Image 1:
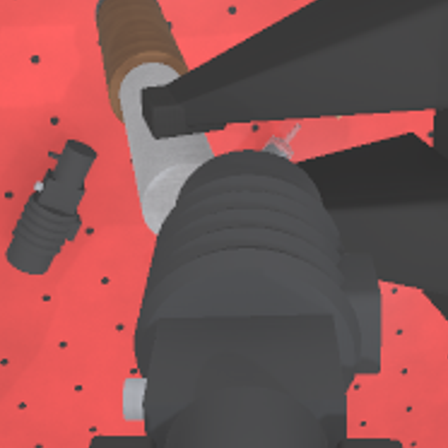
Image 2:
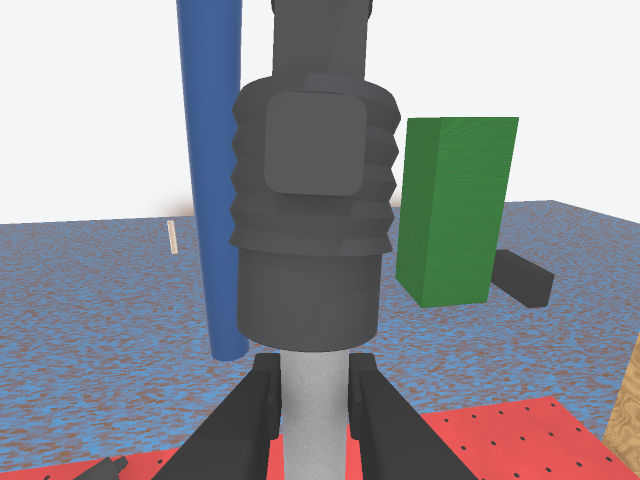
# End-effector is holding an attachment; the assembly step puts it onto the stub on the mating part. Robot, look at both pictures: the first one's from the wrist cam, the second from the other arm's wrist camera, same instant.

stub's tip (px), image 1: (186, 204)
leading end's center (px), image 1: (249, 218)
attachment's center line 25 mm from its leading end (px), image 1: (248, 291)
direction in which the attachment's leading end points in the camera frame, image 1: [0.01, -0.36, 0.93]
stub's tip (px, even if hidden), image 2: (314, 320)
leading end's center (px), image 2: (307, 323)
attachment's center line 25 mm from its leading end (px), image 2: (313, 197)
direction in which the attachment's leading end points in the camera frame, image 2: [-0.05, 1.00, 0.07]
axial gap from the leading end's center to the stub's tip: 6 mm
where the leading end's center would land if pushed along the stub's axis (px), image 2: (307, 348)
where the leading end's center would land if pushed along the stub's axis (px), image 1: (242, 203)

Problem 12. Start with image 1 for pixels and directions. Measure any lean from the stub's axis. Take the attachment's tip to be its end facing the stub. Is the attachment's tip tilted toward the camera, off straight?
No.

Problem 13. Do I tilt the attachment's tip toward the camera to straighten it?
Yes.

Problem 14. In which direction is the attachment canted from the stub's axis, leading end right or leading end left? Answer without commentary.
right

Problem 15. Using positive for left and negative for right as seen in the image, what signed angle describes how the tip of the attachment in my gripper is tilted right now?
-11°

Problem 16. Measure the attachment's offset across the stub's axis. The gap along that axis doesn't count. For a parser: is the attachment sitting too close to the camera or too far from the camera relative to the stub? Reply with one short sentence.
It is too far from the camera.

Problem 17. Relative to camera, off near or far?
Far

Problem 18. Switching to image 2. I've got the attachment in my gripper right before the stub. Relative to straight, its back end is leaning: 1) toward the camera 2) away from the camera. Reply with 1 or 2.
2

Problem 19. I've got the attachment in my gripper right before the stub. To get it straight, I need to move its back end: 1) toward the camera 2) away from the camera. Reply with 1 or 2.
1
